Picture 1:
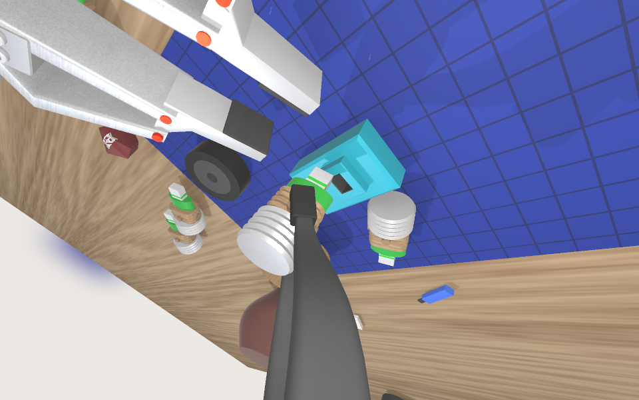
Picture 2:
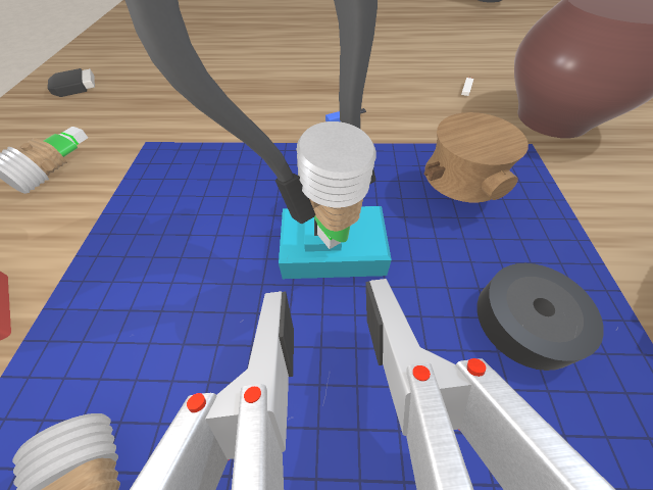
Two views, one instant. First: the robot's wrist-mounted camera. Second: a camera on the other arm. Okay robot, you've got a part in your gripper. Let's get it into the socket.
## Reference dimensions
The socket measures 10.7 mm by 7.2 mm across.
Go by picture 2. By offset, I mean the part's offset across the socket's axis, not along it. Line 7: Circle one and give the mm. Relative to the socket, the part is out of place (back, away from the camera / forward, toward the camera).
Forward, toward the camera, 9.5 mm
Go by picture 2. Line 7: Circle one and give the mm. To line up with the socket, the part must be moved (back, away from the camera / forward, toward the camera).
Back, away from the camera, 9.5 mm
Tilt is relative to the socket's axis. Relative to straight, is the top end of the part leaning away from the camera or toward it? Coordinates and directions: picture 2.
It leans 4 degrees toward the camera.
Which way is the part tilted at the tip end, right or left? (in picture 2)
Left
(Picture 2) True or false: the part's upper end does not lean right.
false
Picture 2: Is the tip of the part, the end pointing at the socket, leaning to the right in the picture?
No
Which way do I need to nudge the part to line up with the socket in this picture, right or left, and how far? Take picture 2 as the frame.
Left, 2.9 mm
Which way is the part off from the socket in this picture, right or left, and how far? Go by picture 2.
Right, 2.9 mm
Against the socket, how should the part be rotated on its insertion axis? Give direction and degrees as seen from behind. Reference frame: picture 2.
Clockwise 33°
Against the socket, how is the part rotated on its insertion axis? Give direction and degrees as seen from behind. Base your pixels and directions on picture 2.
Anticlockwise 33°
